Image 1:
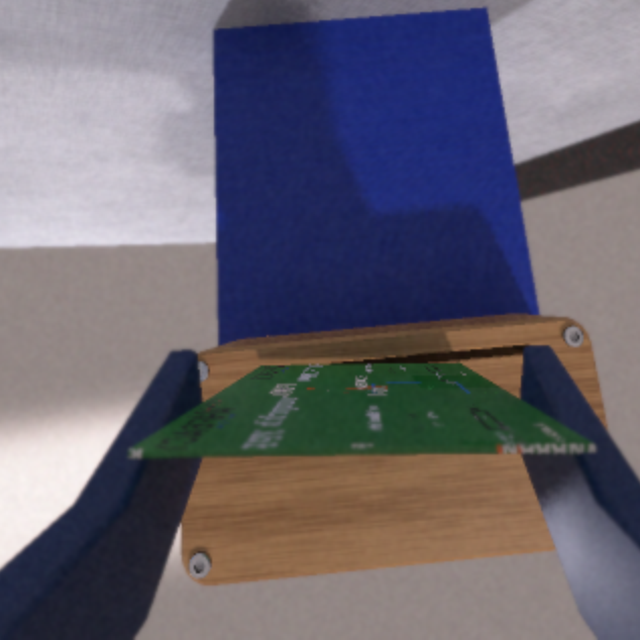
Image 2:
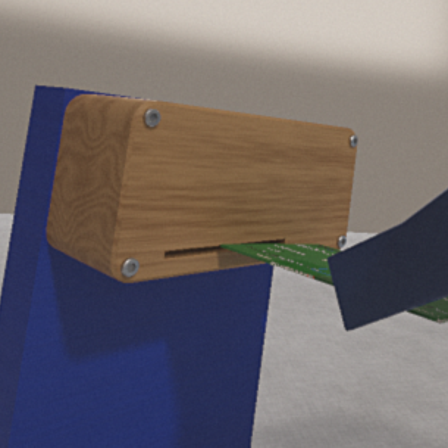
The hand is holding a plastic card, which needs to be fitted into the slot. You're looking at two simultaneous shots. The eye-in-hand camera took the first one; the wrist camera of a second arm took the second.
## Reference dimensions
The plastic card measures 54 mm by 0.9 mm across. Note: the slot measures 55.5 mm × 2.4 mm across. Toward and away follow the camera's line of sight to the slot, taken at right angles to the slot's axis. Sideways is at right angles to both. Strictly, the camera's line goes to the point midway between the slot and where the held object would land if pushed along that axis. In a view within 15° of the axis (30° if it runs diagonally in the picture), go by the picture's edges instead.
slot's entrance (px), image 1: [430, 358]
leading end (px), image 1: [360, 365]
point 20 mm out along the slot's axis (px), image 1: [441, 366]
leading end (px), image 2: [274, 245]
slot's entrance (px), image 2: [232, 248]
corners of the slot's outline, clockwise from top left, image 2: [165, 251], [285, 239], [285, 245], [164, 259]
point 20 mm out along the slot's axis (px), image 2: [270, 261]
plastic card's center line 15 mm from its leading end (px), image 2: [303, 254]
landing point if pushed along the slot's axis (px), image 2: [270, 243]
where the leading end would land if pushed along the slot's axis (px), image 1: [360, 364]

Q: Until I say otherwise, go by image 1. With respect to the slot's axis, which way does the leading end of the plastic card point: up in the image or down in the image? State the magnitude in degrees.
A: 0°

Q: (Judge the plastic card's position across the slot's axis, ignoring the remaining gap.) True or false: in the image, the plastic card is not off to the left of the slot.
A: False

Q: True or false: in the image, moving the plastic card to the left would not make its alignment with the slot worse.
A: False

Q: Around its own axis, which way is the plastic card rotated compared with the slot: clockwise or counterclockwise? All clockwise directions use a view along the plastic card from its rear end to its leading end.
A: clockwise

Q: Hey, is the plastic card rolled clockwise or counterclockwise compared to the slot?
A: clockwise

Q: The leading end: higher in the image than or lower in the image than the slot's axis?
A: lower

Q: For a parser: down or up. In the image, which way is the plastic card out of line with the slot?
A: down
